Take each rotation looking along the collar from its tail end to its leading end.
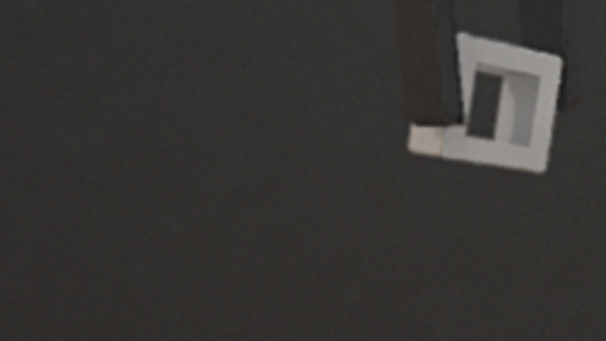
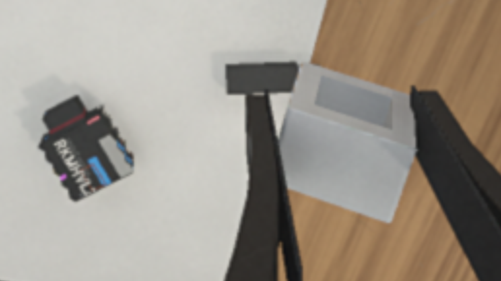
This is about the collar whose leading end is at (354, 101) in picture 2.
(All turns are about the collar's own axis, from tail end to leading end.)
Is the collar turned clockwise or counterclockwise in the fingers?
Counterclockwise
